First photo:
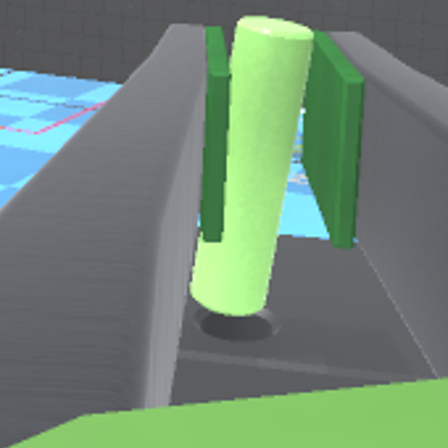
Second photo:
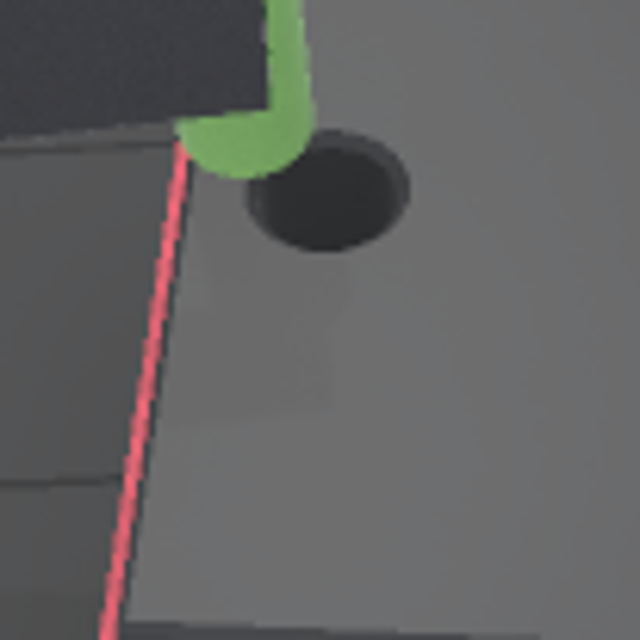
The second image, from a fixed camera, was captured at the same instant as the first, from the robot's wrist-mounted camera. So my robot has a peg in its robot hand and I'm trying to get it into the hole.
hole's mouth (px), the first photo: [237, 320]
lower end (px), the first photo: [226, 299]
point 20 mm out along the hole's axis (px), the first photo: [243, 195]
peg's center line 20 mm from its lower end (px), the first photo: [250, 170]
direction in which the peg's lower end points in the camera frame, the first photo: [-0.16, 0.98, 0.13]
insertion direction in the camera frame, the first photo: [-0.05, 0.99, 0.10]
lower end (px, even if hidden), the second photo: [246, 126]
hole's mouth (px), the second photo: [327, 190]
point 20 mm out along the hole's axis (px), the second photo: [317, 24]
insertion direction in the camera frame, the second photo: [0.01, 0.72, 0.69]
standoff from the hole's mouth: 6.1 mm
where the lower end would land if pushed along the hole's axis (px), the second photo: [250, 176]
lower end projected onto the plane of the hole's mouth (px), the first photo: [224, 339]

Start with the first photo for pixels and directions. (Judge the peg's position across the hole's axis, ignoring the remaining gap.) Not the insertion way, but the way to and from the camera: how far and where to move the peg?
6.5 mm farther from the camera

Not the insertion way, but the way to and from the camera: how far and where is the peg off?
6.5 mm too close to the camera

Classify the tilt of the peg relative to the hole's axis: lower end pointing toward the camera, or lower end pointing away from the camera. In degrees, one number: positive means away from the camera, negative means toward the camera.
1

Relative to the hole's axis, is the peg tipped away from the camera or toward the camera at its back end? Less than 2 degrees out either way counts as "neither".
neither

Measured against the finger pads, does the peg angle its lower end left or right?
left

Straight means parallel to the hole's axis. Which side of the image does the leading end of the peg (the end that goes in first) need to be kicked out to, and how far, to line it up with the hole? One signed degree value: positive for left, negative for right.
-7°

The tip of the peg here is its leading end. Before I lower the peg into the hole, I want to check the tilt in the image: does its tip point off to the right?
No
